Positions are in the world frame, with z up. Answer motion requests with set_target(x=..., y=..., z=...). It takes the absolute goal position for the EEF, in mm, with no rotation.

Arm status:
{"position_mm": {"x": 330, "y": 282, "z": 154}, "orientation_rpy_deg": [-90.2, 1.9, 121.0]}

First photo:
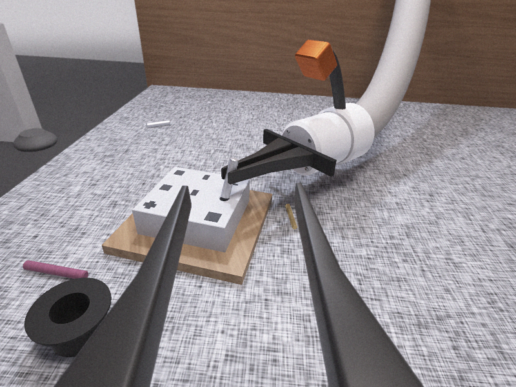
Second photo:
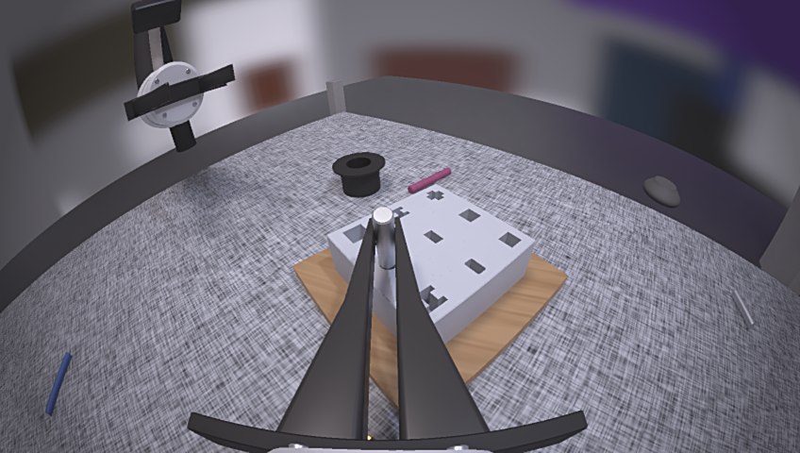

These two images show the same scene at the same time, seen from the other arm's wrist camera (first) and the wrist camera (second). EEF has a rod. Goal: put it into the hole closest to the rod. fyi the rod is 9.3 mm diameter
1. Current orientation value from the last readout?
[-90.2, 1.9, 121.0]

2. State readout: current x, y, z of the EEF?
{"x": 330, "y": 282, "z": 154}

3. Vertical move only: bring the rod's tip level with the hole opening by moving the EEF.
set_target(x=330, y=282, z=153)

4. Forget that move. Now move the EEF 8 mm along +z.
set_target(x=330, y=282, z=162)
